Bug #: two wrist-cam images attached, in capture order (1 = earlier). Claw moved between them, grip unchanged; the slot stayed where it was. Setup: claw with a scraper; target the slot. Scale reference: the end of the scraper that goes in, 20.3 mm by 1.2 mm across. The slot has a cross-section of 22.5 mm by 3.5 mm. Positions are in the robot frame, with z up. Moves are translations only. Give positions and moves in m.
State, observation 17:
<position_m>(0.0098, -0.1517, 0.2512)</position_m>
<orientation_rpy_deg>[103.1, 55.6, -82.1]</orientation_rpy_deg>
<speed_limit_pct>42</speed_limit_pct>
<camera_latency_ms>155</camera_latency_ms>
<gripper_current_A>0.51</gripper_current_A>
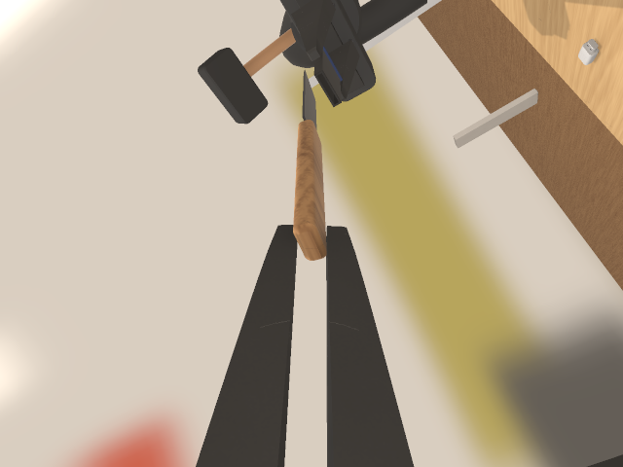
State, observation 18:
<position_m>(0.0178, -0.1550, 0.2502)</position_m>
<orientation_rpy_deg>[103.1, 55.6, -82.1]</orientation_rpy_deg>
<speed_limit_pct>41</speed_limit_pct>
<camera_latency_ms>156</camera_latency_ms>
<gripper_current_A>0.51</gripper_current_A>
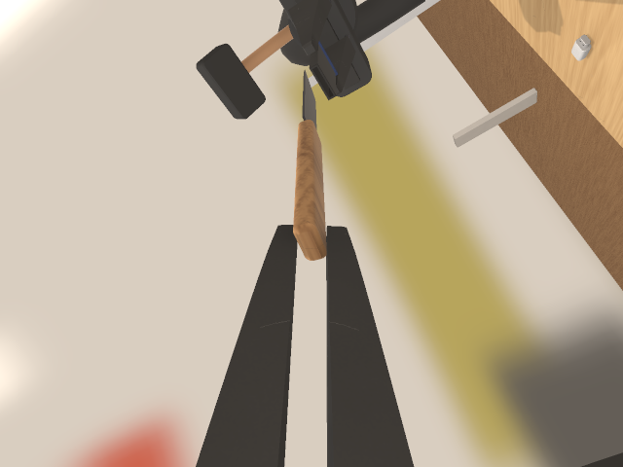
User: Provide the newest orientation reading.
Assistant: [103.1, 55.6, -82.1]
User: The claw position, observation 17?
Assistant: (0.0098, -0.1517, 0.2512)
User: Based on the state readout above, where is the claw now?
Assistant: (0.0178, -0.1550, 0.2502)
